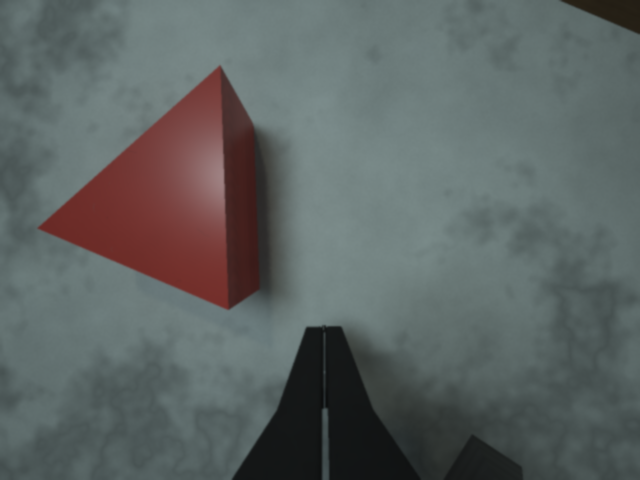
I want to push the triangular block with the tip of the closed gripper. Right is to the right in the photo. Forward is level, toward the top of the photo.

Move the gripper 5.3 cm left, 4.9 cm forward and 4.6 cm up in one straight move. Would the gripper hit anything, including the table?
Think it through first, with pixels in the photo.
Path of the gripper's tip: (324, 333) to (118, 200)
Height above the table: 2.5 cm to 7.2 cm
Nothing is in the way.
Answer: No.
